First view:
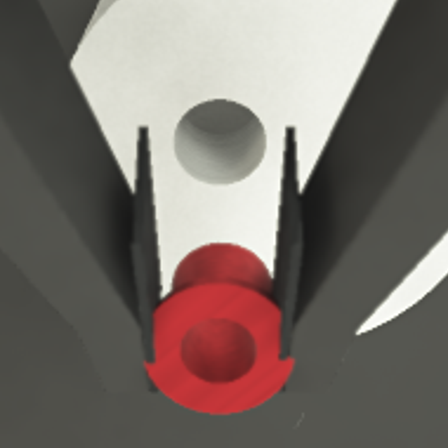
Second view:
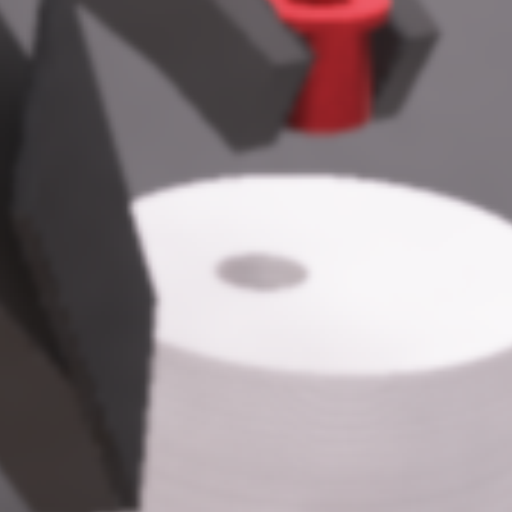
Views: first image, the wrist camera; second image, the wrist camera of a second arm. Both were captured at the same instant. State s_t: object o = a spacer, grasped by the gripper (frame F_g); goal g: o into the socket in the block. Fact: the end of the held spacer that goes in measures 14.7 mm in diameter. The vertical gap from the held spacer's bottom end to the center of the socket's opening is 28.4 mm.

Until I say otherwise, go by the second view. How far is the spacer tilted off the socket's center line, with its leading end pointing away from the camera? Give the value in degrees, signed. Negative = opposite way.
-0.5
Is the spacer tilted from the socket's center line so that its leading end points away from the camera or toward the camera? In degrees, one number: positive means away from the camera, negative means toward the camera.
-0.5
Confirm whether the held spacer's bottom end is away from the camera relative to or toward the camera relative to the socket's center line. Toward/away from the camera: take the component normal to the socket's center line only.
toward
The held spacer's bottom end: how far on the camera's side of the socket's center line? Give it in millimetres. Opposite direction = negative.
8.3
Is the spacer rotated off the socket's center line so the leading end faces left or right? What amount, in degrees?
right, 2.7 degrees
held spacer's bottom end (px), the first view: [222, 288]
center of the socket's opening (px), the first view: [219, 142]
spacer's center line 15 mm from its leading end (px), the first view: [219, 341]
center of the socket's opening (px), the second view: [261, 271]
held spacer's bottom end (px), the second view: [318, 117]
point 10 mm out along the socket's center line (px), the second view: [264, 211]
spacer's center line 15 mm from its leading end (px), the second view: [318, 15]
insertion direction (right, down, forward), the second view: [-0.09, 0.87, 0.49]
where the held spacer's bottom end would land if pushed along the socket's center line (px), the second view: [309, 296]
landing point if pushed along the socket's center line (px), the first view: [221, 204]
